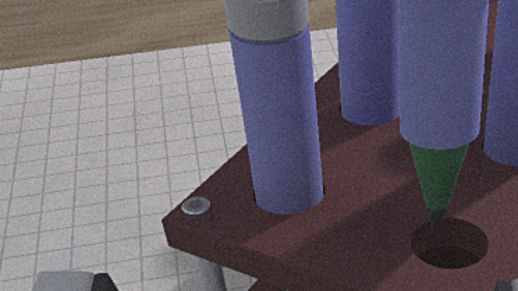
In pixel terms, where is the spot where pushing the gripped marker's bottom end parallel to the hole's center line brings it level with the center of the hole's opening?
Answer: (436, 227)
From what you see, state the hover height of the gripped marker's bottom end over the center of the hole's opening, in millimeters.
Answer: 0 mm
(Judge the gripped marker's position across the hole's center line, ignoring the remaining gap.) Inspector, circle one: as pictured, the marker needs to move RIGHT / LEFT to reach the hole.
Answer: Right
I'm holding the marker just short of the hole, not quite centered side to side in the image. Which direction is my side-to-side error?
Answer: Leftward.
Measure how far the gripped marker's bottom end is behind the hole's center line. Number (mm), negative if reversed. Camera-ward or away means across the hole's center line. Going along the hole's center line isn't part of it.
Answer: 4
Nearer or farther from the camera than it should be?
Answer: farther
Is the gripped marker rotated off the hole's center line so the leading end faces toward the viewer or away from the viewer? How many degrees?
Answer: toward, 2.3°
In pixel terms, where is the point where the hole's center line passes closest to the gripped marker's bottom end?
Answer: (449, 241)
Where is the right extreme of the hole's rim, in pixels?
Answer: (488, 244)
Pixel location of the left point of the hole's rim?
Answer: (410, 240)
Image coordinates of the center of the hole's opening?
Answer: (449, 242)
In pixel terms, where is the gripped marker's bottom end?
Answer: (436, 227)
